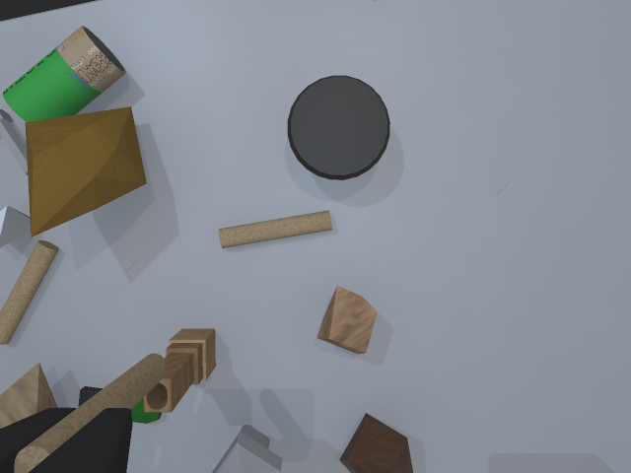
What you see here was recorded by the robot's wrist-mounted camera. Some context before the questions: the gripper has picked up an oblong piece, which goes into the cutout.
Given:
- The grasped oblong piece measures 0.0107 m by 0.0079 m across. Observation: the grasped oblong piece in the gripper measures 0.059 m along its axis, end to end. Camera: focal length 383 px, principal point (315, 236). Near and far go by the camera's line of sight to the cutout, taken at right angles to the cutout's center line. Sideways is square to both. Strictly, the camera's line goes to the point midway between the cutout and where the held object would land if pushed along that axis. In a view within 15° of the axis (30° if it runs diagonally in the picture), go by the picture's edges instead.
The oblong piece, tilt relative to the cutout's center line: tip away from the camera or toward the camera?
away
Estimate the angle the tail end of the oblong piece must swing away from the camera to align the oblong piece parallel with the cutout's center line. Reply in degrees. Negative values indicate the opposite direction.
+2
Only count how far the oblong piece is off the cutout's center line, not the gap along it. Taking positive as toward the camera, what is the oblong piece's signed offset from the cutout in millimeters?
+18 mm
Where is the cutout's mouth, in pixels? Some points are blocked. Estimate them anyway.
(156, 396)
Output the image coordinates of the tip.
(154, 367)
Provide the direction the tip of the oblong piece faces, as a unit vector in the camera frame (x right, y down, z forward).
[0.00, -0.02, 1.00]
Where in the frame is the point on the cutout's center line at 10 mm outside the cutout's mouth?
(146, 408)
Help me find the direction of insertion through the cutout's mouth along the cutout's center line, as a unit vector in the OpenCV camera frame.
[0.00, -0.06, 1.00]
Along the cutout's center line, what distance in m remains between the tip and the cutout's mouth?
0.017 m
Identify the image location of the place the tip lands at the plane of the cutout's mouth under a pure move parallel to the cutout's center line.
(171, 350)
